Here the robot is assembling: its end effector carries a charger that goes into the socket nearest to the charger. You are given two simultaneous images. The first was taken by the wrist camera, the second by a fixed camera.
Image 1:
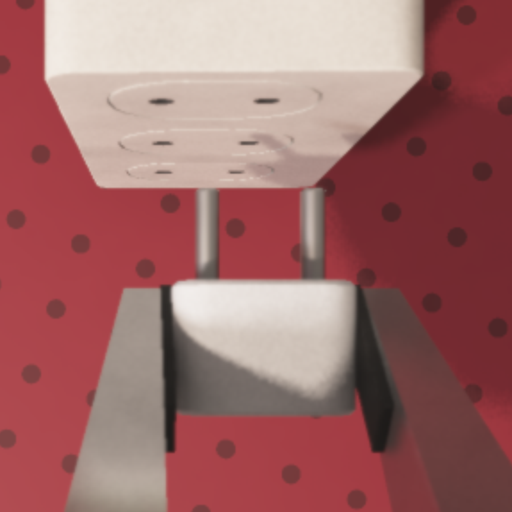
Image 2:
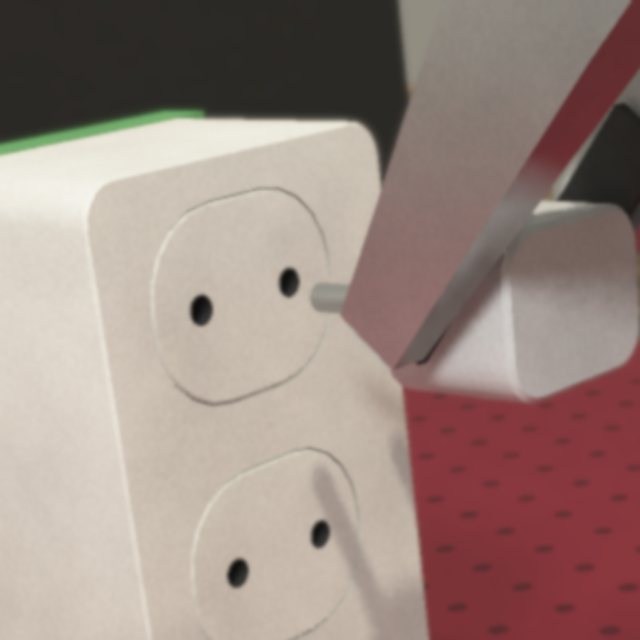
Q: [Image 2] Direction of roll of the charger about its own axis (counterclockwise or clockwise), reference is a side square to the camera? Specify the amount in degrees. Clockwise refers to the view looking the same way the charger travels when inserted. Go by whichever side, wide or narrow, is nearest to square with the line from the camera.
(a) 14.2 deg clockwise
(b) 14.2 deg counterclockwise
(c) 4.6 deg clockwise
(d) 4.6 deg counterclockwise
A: b
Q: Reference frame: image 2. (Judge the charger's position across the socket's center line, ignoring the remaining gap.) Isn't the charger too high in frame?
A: Yes
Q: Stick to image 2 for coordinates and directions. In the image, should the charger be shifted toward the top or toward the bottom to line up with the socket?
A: Toward the bottom
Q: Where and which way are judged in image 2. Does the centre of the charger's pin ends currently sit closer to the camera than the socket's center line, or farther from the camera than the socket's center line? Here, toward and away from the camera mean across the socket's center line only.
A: farther
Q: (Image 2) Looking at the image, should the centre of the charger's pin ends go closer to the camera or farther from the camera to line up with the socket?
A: closer
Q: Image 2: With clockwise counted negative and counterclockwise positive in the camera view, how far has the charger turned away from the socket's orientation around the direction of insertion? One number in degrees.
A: -1.5°
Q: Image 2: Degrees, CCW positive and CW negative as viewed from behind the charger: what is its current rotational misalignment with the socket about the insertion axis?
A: -1.5°
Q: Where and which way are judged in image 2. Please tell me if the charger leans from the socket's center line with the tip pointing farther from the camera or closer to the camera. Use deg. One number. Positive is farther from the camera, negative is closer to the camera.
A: 0.0
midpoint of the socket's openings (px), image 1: (214, 101)
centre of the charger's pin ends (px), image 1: (260, 189)
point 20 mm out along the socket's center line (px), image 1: (214, 212)
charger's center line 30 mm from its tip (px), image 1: (260, 356)
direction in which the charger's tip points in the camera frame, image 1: [0.00, -1.00, 0.00]
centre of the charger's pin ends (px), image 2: (360, 284)
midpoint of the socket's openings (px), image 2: (246, 296)
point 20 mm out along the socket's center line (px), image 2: (344, 305)
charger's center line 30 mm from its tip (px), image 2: (520, 297)
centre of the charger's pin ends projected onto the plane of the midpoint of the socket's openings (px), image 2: (282, 277)
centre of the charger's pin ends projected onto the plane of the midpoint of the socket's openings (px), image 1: (260, 99)
